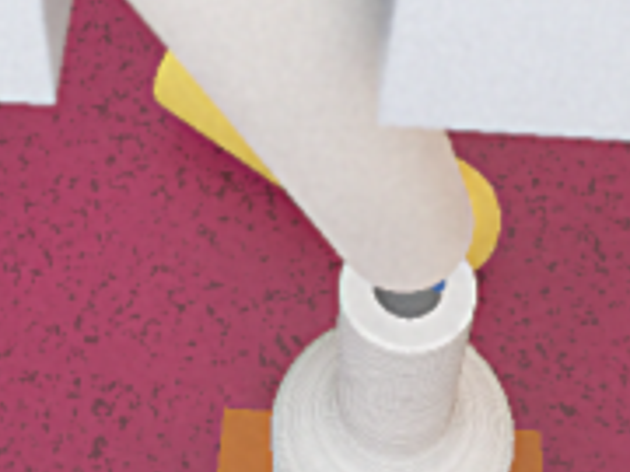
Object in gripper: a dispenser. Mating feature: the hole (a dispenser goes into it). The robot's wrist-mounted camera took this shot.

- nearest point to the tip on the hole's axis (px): [408, 284]
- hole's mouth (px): [408, 285]
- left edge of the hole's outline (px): [372, 280]

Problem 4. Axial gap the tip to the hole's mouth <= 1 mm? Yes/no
yes

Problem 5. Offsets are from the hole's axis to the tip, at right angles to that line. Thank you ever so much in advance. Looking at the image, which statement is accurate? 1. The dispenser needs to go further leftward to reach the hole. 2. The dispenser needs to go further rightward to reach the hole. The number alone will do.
1

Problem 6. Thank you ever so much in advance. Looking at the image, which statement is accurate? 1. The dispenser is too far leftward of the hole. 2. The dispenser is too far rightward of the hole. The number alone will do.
2
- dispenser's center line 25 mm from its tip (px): [406, 226]
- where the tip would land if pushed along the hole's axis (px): [439, 286]
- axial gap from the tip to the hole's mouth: 0.3 mm
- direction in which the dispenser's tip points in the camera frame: [0.20, 0.34, 0.92]

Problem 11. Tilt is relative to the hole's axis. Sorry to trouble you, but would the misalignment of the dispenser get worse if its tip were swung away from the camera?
Yes

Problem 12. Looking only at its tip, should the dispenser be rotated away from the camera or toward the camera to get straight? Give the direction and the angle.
Toward the camera, 16.7°

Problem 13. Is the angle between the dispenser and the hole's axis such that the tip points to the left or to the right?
right

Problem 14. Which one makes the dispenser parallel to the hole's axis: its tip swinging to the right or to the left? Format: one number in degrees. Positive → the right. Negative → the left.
-7.2
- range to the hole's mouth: 13.7 cm
